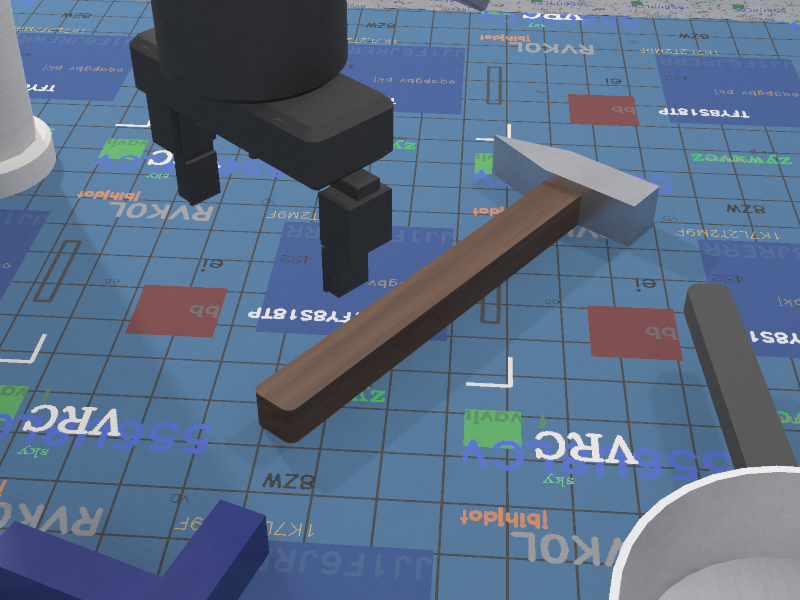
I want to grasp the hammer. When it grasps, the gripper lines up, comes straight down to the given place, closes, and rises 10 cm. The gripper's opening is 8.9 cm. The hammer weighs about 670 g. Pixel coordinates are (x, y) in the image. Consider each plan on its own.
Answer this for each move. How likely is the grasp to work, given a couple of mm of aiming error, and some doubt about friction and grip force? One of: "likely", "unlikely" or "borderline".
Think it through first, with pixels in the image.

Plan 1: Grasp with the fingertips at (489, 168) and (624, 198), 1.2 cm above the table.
Way in: a finger hits the hammer at (628, 174).
Answer: unlikely

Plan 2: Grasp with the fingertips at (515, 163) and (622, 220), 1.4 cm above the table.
Way in: a finger hits the hammer at (636, 195).
Answer: unlikely
